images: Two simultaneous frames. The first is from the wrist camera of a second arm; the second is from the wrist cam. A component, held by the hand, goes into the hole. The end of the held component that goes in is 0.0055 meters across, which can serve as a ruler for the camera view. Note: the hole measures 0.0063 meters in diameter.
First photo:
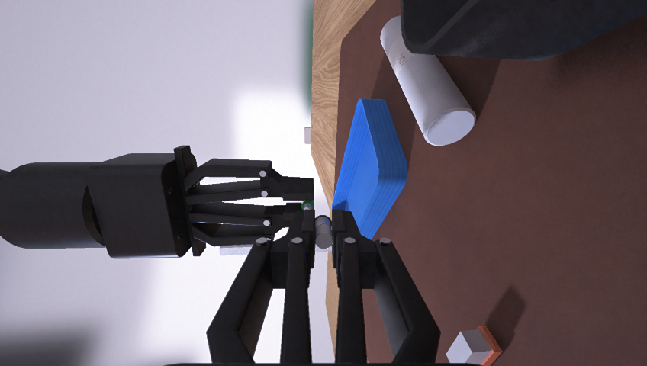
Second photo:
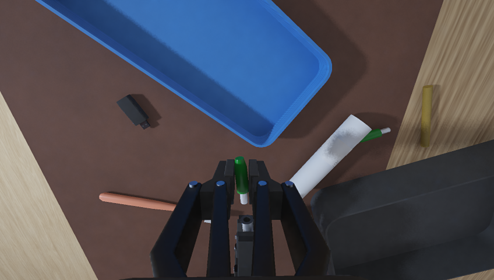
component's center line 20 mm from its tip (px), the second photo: (241, 180)
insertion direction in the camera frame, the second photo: [0.09, 0.94, 0.34]
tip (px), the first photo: (307, 211)
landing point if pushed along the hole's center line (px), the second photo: (247, 228)
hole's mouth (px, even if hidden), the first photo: (322, 223)
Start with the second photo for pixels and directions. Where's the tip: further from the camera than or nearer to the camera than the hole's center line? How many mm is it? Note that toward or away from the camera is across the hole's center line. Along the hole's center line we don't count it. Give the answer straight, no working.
nearer, 10 mm
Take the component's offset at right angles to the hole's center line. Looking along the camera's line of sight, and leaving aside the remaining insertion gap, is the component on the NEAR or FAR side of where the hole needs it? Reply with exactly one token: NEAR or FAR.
NEAR
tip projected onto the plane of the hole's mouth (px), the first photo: (306, 223)
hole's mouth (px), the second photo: (247, 219)
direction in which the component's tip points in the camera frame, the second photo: [0.09, 0.94, 0.34]
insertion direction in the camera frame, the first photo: [0.04, 0.21, -0.98]
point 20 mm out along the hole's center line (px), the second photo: (244, 199)
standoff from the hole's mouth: 24 mm
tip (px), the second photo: (244, 202)
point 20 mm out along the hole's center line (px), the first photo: (321, 213)
